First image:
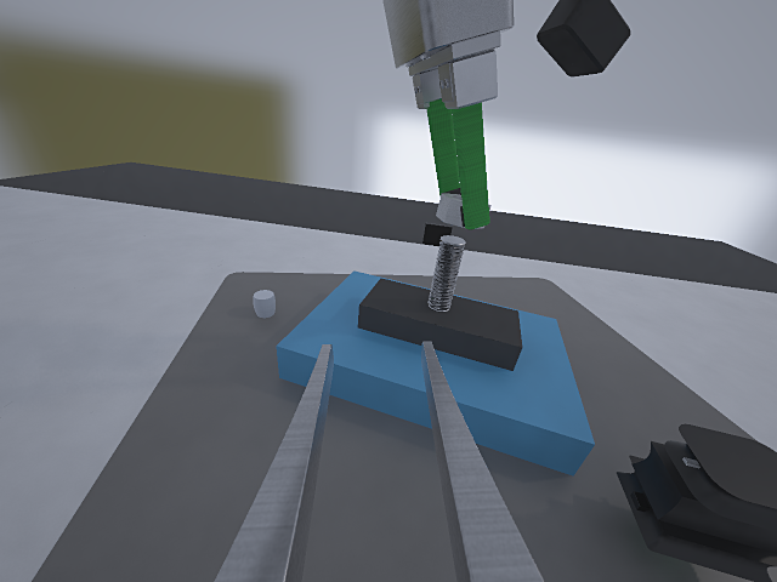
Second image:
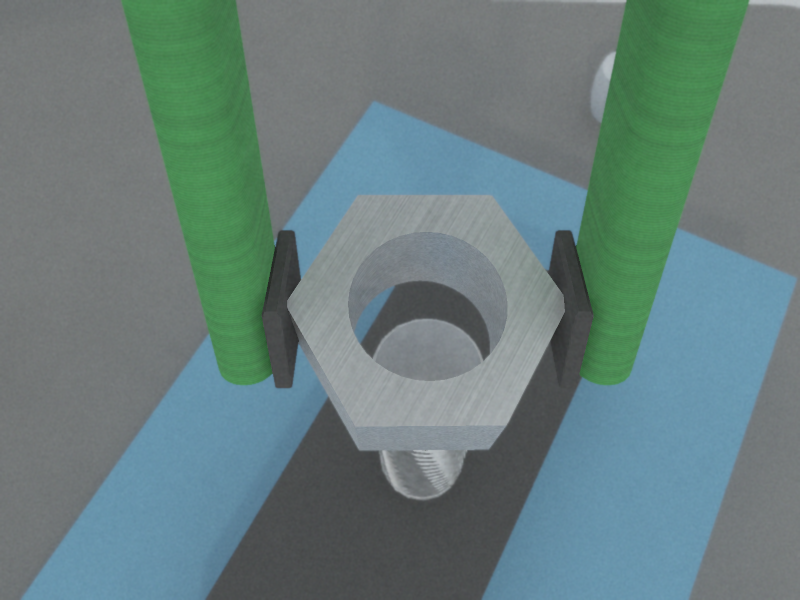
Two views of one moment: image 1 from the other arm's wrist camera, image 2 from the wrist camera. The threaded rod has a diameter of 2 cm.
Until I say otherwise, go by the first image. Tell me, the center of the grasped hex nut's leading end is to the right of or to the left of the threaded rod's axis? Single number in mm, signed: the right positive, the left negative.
1.9
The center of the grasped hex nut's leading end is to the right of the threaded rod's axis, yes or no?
yes
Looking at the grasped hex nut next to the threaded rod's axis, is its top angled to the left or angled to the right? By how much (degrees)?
right, 3.6°
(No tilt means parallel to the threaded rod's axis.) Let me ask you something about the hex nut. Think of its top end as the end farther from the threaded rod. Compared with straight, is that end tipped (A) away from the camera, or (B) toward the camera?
A
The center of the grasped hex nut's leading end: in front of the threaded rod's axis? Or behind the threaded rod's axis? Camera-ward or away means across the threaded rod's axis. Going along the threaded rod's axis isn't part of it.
in front
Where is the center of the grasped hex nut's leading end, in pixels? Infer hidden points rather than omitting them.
(459, 222)
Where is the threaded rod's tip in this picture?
(453, 239)
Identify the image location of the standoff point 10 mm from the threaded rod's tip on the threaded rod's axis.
(455, 227)
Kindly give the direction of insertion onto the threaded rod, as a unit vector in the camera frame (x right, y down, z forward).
[-0.11, 0.87, 0.48]
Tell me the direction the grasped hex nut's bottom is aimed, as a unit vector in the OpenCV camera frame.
[-0.19, 0.88, 0.44]
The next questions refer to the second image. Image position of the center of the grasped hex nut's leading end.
(421, 343)
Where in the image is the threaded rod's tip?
(428, 369)
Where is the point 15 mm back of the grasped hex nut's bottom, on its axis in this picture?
(427, 308)
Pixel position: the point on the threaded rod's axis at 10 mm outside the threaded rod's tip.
(429, 346)
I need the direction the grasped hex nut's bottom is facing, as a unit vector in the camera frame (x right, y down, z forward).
[-0.03, 0.37, 0.93]
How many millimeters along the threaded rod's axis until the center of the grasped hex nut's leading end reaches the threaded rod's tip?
14.4 mm
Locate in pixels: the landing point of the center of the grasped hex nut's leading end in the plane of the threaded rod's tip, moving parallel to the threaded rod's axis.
(420, 377)
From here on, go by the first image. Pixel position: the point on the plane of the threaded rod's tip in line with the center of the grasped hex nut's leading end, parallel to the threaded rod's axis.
(455, 240)
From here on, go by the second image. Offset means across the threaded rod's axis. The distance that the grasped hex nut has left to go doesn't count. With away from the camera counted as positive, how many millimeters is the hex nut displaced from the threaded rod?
-1.5 mm
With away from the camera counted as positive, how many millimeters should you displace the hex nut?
1.5 mm
